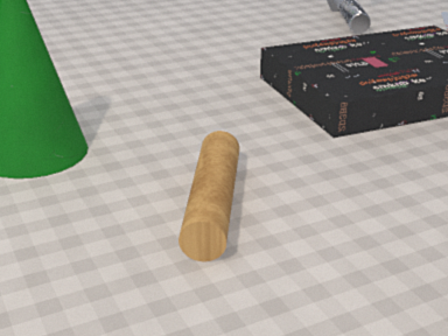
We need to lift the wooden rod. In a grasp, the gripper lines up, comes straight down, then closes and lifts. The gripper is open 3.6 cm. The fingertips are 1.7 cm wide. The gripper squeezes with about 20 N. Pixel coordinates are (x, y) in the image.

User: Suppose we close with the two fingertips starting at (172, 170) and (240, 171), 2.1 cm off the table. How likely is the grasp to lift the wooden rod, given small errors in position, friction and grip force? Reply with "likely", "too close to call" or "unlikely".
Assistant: unlikely
